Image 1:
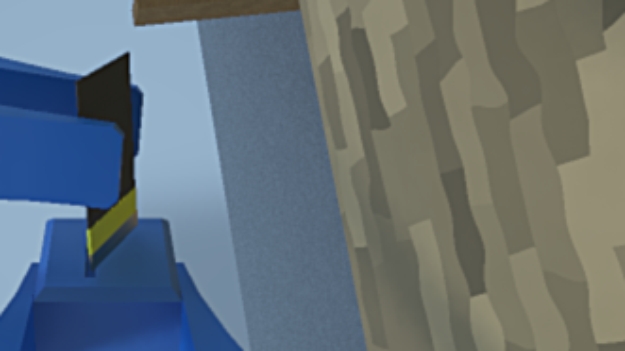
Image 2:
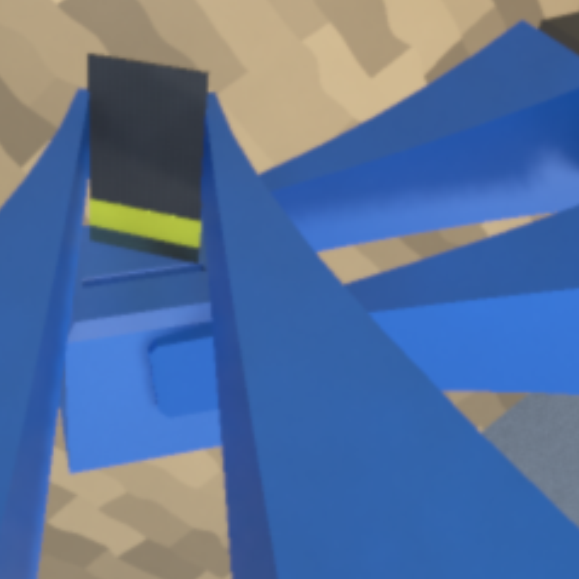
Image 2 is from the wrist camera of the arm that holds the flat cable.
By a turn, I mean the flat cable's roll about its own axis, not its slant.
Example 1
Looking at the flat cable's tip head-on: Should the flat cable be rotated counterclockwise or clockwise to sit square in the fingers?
Clockwise
